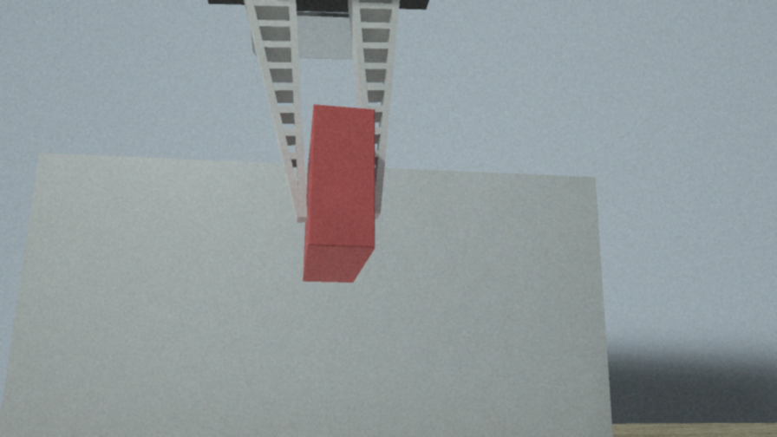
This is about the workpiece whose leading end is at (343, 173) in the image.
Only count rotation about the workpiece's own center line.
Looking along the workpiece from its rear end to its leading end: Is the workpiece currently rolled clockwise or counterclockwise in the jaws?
counterclockwise

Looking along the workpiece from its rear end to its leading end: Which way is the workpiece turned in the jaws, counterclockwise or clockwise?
counterclockwise

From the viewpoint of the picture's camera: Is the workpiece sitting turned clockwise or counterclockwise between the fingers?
clockwise
